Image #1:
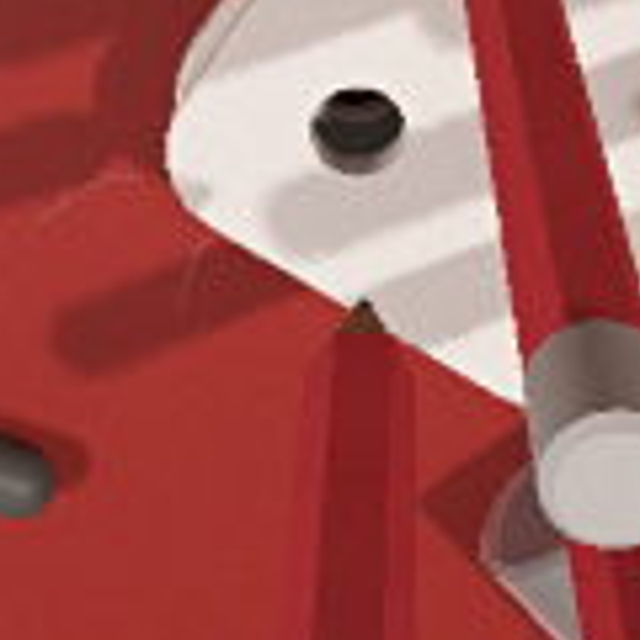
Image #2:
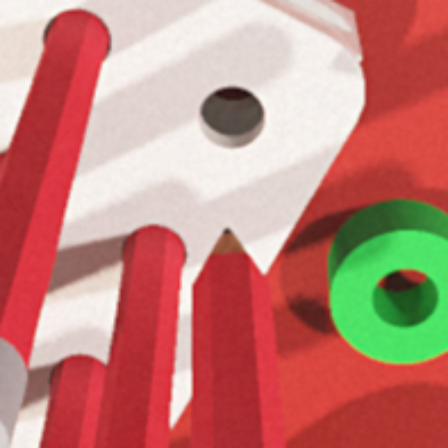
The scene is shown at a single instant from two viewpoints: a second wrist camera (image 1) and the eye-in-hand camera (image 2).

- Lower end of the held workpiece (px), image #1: (364, 302)
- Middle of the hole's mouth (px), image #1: (358, 131)
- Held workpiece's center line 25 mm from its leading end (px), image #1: (357, 432)
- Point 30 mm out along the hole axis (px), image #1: (360, 246)
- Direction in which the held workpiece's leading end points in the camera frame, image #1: [0.05, -0.33, 0.94]
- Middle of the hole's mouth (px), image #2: (232, 117)
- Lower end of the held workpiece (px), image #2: (227, 230)
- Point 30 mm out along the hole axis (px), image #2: (230, 196)
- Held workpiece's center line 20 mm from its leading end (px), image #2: (231, 303)
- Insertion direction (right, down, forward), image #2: [-0.02, -0.35, 0.94]
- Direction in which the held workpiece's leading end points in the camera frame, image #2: [-0.05, -0.36, 0.93]
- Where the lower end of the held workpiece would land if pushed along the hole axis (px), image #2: (230, 116)
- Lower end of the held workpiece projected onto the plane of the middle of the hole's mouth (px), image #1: (360, 134)

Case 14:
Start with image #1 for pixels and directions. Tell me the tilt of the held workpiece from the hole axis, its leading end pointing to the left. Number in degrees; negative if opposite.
-2.0

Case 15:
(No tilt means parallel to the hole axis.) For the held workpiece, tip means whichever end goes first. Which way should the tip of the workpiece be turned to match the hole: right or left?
Left

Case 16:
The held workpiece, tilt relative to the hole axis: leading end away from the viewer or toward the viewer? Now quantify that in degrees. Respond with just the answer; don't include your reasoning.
0.9° away

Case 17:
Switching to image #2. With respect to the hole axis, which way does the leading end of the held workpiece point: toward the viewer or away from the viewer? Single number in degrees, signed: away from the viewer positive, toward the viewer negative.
-0.6
